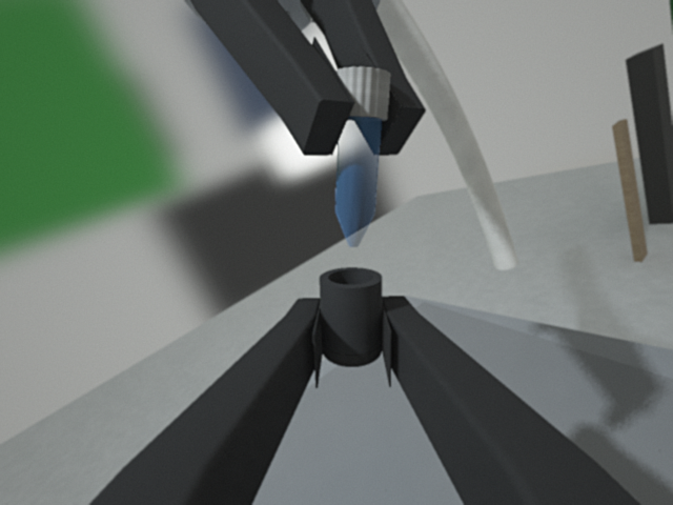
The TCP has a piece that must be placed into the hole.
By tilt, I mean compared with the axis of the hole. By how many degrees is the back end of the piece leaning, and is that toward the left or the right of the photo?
4°, toward the right.

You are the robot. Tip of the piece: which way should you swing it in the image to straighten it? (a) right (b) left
a

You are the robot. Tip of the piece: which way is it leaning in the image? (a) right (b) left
b

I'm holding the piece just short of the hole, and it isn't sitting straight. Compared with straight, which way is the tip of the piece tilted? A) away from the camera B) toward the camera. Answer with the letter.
A

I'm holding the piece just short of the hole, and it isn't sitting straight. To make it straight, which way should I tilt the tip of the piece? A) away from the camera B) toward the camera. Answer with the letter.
B

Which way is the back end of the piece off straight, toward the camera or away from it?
Toward the camera, by 3°.

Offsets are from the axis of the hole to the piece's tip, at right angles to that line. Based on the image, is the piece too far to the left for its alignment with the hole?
No

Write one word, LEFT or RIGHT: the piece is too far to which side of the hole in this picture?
RIGHT

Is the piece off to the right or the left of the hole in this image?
The right
